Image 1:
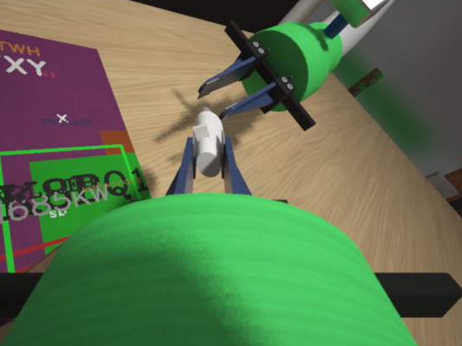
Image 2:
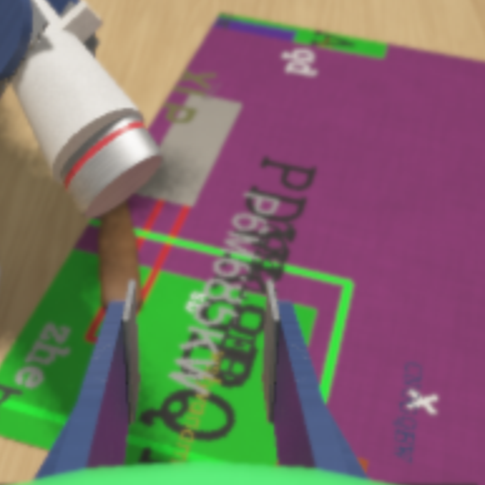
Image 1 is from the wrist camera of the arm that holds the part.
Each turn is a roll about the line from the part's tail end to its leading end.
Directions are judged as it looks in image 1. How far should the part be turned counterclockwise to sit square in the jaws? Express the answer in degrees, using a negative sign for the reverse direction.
-17.4
